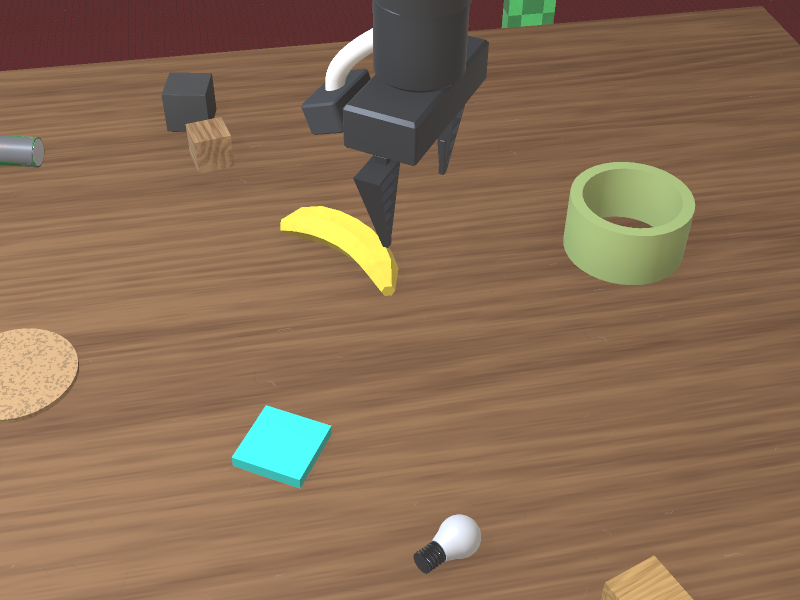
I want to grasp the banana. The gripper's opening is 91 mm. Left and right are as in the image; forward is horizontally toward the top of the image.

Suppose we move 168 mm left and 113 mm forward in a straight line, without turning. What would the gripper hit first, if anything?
Nothing
